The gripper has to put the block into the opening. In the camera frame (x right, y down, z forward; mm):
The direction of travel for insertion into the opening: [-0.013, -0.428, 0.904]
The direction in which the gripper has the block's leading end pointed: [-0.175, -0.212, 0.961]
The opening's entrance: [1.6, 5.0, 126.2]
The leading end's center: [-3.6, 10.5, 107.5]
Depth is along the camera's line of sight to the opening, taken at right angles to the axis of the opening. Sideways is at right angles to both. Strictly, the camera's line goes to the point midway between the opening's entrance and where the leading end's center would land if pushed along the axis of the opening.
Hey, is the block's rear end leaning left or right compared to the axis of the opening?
right
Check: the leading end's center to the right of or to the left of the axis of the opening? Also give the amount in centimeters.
0.55 cm left
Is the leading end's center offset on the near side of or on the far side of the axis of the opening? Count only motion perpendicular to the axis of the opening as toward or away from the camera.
near side
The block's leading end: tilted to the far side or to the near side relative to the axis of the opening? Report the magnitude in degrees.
13° to the far side
